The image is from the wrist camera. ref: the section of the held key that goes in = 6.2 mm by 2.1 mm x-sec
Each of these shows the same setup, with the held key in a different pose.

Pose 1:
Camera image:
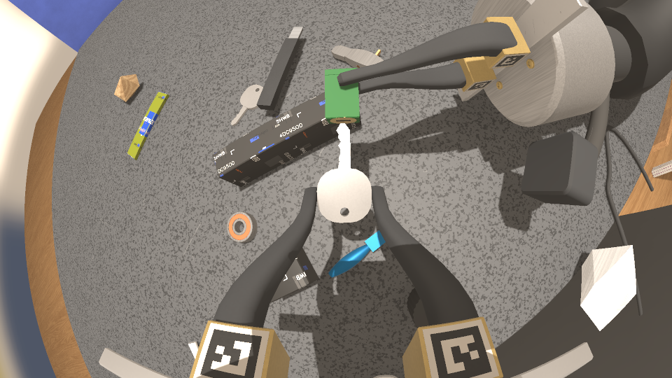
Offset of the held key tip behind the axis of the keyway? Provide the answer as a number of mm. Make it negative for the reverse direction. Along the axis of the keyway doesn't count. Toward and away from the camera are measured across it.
-3
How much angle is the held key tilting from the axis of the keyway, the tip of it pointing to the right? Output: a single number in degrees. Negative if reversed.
0
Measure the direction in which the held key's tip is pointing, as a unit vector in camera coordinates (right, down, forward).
[-0.02, -1.00, -0.06]

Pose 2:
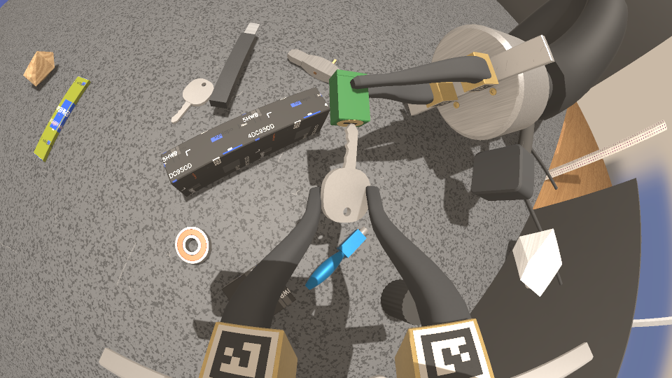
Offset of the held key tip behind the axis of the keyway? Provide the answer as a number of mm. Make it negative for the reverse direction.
-1
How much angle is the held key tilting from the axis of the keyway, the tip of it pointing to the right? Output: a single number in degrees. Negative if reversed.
6
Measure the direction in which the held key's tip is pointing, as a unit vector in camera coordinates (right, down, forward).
[0.07, -1.00, -0.05]

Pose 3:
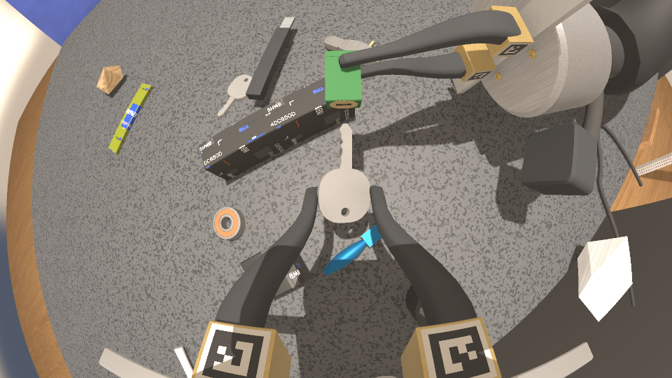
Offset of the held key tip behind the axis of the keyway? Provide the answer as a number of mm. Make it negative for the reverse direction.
5
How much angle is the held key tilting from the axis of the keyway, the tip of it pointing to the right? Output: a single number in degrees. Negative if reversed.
2
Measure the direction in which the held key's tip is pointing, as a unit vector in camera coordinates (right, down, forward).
[0.01, -1.00, -0.07]

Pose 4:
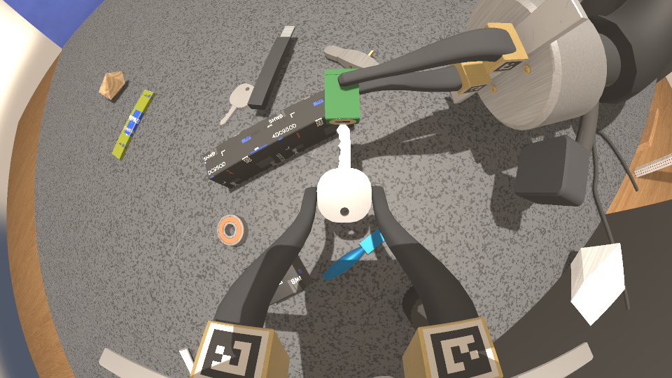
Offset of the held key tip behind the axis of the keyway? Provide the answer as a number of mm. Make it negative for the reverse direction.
0
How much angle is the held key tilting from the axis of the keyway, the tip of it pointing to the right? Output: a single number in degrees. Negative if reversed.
0
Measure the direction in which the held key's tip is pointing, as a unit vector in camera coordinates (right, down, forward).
[-0.02, -1.00, -0.04]

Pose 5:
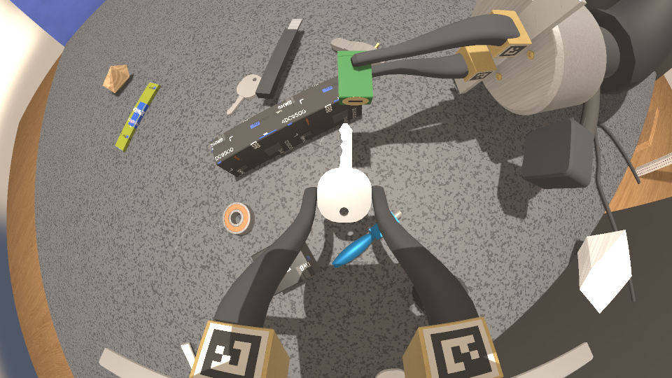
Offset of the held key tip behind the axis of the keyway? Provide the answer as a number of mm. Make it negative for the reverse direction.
0
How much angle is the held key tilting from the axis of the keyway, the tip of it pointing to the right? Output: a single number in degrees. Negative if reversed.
2
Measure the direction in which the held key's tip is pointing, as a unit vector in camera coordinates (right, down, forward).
[0.02, -1.00, -0.03]

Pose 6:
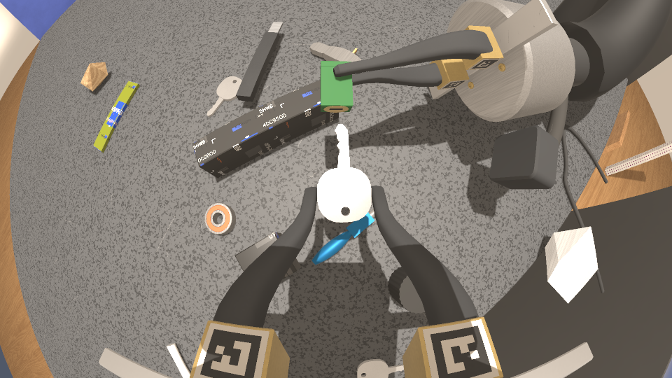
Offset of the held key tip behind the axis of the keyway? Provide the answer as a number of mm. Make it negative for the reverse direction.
-7
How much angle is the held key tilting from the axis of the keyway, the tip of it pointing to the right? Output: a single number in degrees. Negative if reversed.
-2
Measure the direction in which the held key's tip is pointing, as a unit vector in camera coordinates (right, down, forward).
[-0.05, -1.00, 0.01]

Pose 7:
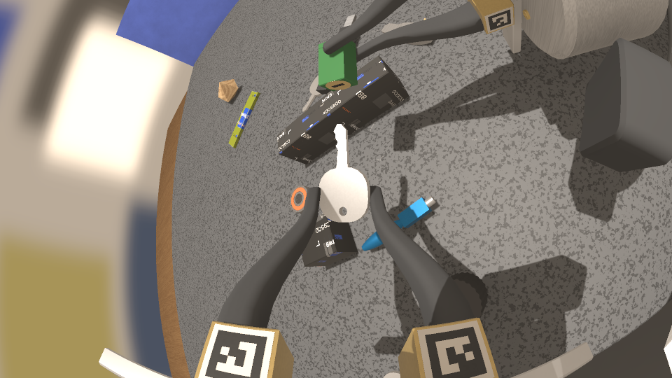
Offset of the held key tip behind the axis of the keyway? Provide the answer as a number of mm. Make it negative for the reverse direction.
-2
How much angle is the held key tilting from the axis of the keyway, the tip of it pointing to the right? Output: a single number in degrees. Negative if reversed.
-2
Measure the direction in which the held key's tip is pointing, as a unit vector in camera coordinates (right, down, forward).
[-0.05, -1.00, 0.01]

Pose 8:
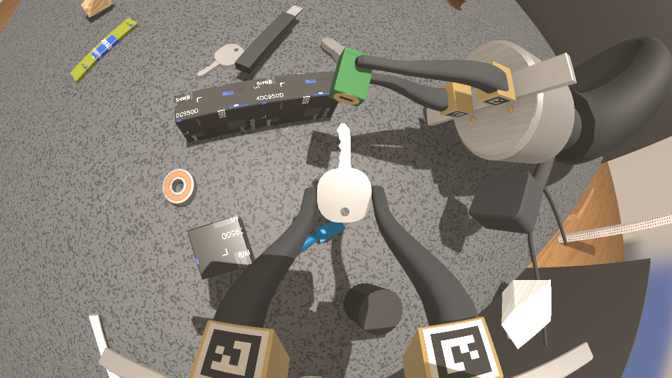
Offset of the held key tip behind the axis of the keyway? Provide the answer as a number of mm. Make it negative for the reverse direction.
1
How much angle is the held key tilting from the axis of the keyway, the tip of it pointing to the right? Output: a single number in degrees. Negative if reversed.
-14
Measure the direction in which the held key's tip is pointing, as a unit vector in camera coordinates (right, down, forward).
[-0.02, -1.00, -0.04]
